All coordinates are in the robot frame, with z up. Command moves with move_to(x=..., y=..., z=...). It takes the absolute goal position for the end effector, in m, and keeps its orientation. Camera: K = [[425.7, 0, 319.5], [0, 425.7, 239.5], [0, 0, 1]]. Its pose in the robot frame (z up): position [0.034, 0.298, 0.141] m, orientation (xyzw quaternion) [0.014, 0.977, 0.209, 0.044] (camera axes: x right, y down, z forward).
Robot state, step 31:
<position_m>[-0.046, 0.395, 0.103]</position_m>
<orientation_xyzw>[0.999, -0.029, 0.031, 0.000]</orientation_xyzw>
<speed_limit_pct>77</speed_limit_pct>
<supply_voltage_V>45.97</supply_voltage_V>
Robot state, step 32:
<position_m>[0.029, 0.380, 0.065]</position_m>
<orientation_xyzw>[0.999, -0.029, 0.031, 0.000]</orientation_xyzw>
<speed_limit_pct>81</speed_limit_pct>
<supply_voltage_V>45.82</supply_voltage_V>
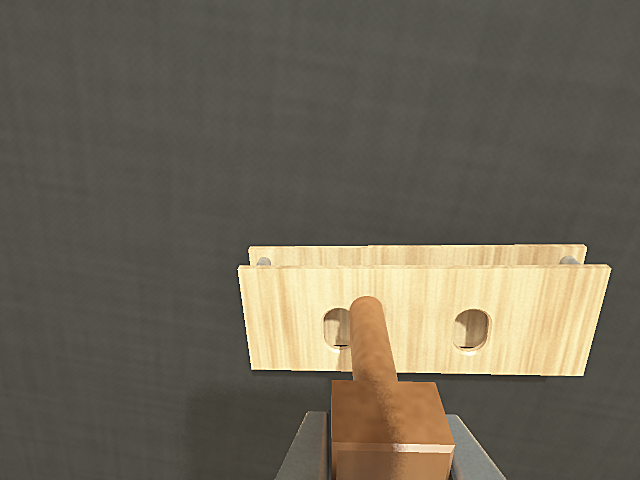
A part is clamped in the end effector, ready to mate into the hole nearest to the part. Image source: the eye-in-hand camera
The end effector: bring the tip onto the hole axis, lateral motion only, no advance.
move_to(x=0.038, y=0.387, z=0.065)

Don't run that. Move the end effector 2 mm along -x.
move_to(x=0.027, y=0.380, z=0.065)

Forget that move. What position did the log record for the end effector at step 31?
[-0.046, 0.395, 0.103]

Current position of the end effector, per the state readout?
[0.029, 0.380, 0.065]
